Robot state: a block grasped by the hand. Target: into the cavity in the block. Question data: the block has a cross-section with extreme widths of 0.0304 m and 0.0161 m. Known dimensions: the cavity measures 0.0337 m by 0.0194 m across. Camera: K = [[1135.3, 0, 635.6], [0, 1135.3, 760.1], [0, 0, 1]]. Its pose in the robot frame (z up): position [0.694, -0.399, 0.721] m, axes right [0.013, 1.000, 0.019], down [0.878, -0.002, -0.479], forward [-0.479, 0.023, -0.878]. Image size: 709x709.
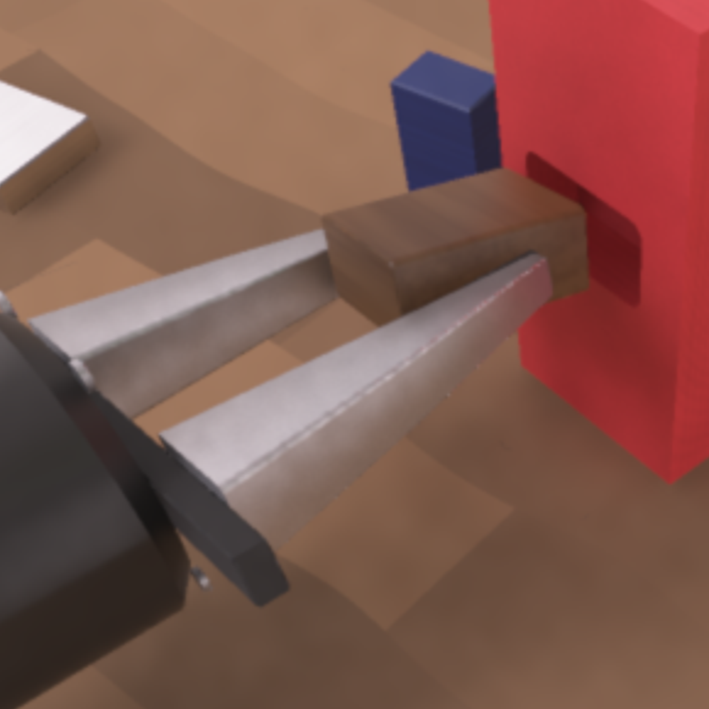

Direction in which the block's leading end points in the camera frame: [0.82, -0.43, 0.39]
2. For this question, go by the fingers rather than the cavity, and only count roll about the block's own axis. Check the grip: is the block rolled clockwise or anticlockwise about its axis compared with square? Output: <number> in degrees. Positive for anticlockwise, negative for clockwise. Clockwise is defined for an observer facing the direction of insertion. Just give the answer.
0
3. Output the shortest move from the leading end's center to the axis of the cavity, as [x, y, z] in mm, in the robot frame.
[4.3, 4.0, 0.5]
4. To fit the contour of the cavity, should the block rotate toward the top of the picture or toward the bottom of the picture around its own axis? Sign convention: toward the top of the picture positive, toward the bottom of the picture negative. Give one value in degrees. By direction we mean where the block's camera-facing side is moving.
-14
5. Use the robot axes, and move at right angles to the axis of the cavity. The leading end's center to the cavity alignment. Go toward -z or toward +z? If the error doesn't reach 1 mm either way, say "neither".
neither
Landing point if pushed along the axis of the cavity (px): (563, 218)
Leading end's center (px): (546, 227)
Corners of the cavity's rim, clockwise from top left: (524, 145), (642, 228), (639, 313), (530, 232)
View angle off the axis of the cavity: 58 degrees
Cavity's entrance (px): (582, 230)
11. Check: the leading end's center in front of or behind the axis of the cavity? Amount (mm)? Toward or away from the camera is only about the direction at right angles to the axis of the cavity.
Behind, 4.6 mm
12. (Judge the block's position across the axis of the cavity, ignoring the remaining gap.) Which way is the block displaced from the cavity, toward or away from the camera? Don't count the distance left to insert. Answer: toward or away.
away
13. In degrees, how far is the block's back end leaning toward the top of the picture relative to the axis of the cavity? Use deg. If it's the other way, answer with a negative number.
11
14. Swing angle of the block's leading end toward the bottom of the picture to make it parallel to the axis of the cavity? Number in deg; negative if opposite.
-11
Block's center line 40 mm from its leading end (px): (365, 279)
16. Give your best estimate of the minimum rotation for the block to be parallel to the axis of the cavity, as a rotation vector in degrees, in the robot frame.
[5, 5, 9]
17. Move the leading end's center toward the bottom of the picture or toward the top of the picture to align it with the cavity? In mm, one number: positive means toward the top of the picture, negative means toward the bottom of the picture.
-3.8
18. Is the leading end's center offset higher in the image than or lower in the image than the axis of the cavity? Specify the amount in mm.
Higher, 3.8 mm
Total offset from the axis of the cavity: 5.9 mm
